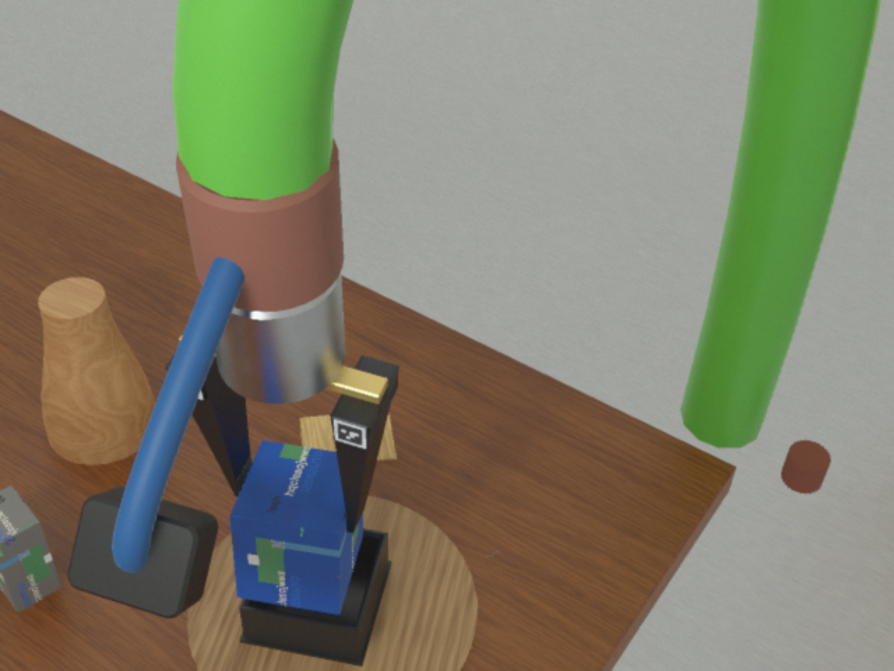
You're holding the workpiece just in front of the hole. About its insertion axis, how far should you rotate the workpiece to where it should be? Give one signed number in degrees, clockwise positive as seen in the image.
+2°
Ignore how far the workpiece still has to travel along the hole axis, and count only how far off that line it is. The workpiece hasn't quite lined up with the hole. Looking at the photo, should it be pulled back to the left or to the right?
It should be pulled back to the right.
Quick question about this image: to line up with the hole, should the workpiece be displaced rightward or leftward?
It should be displaced rightward.
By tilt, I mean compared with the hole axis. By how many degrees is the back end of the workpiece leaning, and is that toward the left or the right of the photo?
2°, toward the right.
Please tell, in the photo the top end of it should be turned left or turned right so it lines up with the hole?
left
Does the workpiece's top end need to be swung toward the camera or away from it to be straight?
The top end needs to be swung toward the camera.
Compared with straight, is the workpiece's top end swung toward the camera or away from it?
The top end is swung away from the camera.
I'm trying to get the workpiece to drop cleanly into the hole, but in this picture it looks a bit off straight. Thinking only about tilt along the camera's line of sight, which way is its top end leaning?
Away from the camera
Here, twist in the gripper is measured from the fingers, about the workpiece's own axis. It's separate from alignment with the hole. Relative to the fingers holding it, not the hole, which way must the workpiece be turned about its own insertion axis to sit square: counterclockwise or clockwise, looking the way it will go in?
Clockwise
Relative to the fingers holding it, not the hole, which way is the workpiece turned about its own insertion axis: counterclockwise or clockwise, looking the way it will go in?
Counterclockwise
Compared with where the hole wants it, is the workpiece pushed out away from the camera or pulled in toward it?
Pulled in
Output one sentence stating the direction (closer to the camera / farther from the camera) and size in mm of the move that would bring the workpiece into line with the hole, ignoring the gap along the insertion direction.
Move it 6 mm farther from the camera.
